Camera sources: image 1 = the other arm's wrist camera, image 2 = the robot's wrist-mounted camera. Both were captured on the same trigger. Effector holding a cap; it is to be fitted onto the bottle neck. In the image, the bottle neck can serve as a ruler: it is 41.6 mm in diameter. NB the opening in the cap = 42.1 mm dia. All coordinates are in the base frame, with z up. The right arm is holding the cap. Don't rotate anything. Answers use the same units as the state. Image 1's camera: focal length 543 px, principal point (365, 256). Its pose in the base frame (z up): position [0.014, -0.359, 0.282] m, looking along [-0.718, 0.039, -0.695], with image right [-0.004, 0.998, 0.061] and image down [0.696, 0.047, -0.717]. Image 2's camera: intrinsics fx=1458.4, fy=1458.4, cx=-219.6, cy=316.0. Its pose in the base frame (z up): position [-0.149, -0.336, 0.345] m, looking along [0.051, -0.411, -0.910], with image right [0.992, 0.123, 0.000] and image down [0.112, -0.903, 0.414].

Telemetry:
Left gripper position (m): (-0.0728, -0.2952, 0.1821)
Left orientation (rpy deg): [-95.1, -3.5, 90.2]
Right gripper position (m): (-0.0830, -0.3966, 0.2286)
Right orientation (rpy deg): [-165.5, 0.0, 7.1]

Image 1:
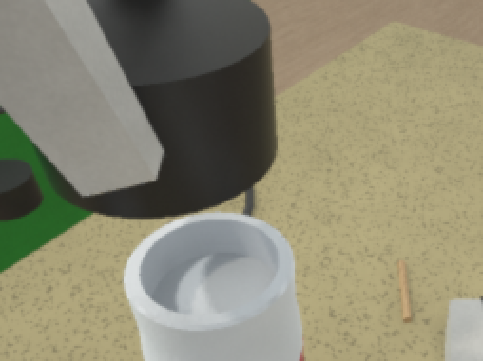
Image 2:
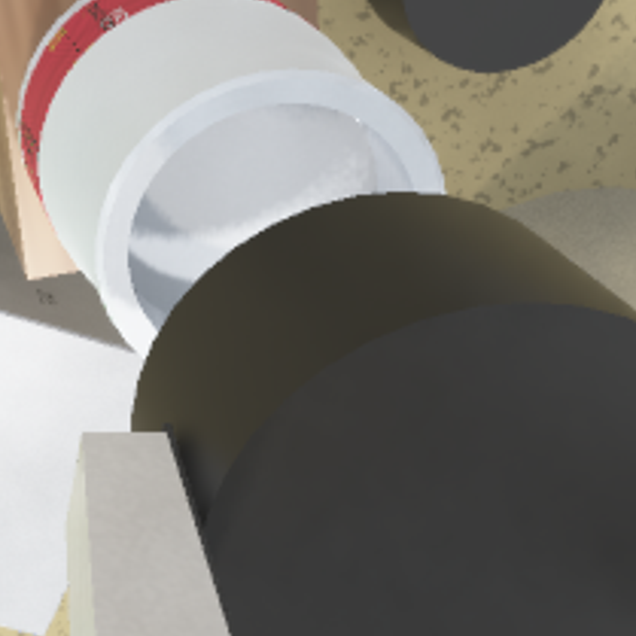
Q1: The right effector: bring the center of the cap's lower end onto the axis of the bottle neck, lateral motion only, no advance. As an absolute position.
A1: (-0.0830, -0.3919, 0.2286)
